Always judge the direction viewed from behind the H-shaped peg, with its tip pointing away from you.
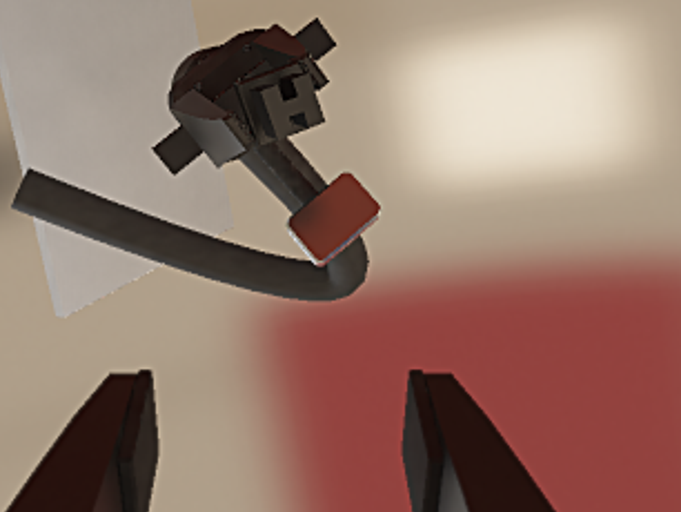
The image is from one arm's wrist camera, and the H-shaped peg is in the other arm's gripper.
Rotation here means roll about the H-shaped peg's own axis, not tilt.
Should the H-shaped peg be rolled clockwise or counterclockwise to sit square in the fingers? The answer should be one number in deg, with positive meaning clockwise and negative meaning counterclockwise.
+18
